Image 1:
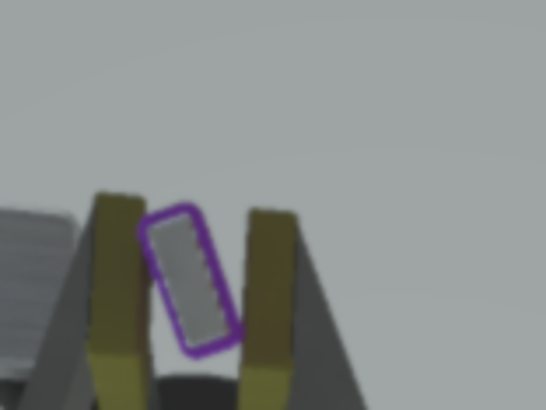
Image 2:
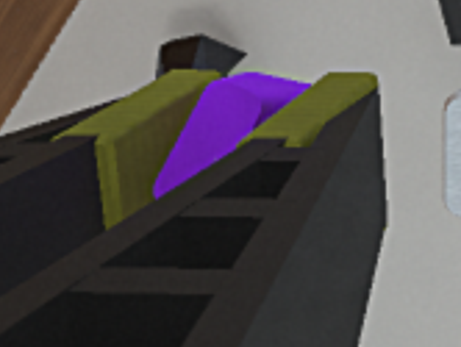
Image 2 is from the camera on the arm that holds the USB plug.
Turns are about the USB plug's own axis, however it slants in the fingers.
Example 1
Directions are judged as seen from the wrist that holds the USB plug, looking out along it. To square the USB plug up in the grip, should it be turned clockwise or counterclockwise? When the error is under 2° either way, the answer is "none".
counterclockwise

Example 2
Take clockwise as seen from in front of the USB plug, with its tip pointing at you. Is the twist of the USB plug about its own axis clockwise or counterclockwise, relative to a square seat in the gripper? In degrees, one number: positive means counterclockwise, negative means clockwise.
23

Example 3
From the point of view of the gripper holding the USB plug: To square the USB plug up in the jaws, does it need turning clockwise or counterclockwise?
counterclockwise

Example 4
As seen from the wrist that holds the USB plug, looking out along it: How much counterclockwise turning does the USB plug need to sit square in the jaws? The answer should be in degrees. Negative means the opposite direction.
23
